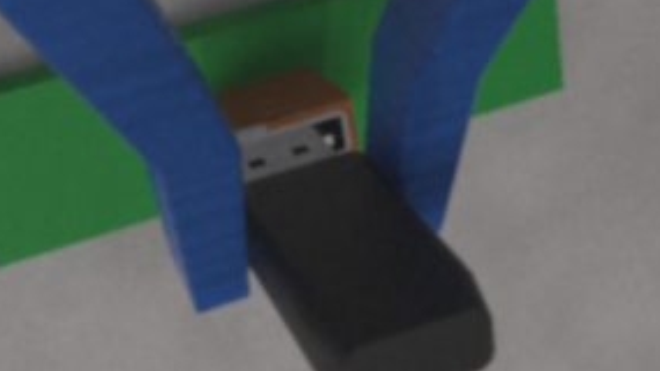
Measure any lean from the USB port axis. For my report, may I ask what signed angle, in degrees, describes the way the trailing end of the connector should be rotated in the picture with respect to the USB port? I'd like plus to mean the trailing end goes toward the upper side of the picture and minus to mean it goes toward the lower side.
+6°
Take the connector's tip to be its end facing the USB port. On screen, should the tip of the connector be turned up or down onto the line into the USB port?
down
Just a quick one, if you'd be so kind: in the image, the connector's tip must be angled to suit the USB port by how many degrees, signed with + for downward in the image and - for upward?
+6°
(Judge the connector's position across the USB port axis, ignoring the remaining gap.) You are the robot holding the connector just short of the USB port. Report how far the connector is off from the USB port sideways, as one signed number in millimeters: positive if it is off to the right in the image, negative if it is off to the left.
-9 mm
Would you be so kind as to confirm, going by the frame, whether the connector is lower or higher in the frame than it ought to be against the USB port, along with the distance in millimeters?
Higher, 4 mm
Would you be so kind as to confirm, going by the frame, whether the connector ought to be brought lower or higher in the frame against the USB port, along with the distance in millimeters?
Lower, 4 mm
